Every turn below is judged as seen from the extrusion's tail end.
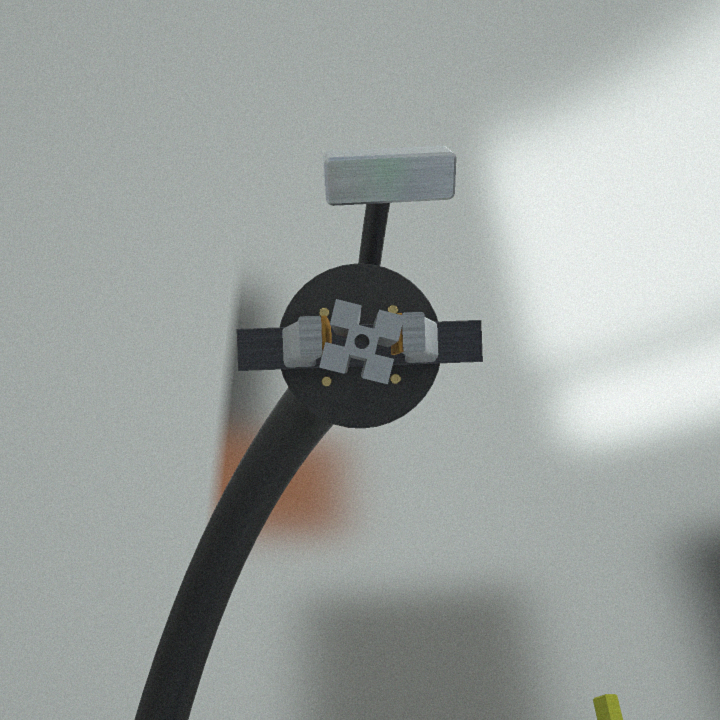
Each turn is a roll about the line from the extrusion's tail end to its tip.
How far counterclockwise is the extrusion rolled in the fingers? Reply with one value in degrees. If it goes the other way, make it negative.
16
